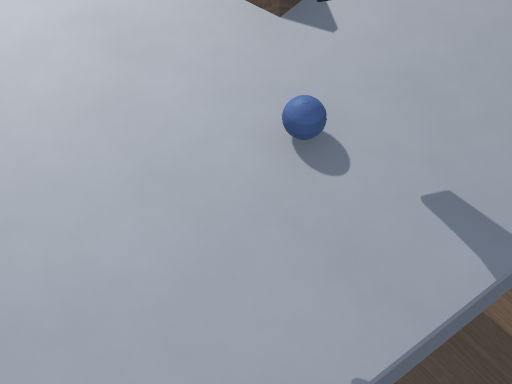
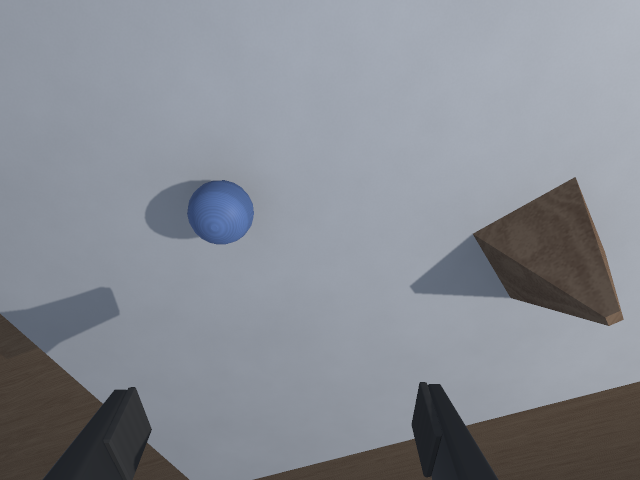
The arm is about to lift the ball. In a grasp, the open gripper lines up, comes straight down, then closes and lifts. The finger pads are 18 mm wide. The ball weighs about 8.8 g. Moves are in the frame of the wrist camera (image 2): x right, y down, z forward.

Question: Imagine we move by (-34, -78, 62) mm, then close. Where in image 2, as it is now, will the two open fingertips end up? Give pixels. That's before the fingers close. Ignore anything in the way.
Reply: (132, 163) and (300, 161)

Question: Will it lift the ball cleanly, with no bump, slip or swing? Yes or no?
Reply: No

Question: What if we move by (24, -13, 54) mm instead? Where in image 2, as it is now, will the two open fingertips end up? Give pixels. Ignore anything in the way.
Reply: (265, 318) and (441, 316)

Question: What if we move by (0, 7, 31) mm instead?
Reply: (186, 389) and (392, 385)
